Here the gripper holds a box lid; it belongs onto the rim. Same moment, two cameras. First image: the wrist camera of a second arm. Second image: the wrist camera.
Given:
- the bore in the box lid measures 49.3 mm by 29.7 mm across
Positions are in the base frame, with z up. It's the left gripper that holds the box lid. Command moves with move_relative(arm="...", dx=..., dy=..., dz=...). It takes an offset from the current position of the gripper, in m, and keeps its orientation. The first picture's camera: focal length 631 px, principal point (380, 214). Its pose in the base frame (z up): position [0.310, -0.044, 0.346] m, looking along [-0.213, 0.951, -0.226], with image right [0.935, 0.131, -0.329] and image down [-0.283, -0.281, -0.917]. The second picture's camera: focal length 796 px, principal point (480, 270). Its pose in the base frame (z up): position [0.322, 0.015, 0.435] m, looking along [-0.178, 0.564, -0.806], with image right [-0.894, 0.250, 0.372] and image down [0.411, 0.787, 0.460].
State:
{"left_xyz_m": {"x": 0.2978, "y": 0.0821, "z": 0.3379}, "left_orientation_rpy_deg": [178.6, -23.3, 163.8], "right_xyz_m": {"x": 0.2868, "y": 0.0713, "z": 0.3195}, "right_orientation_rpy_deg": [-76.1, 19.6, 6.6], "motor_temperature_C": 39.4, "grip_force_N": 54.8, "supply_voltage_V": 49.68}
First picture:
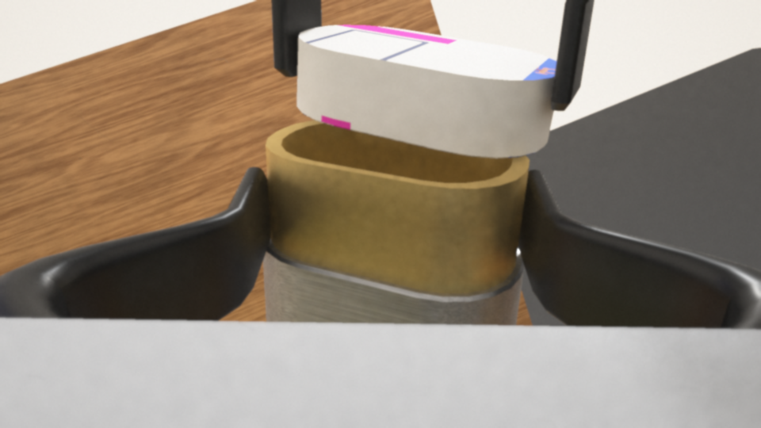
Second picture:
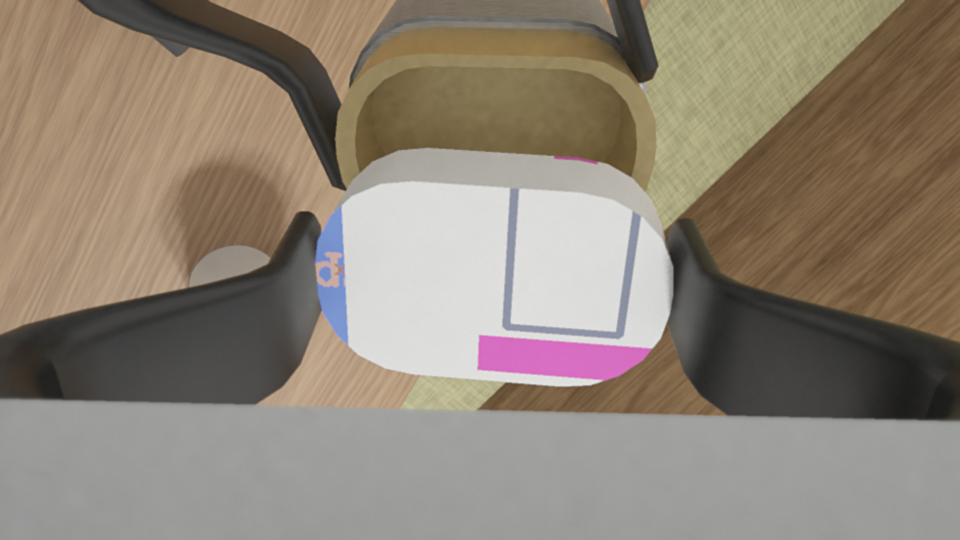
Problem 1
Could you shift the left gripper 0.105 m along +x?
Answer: move_relative(arm="left", dx=0.1050, dy=0.0000, dz=0.0000)
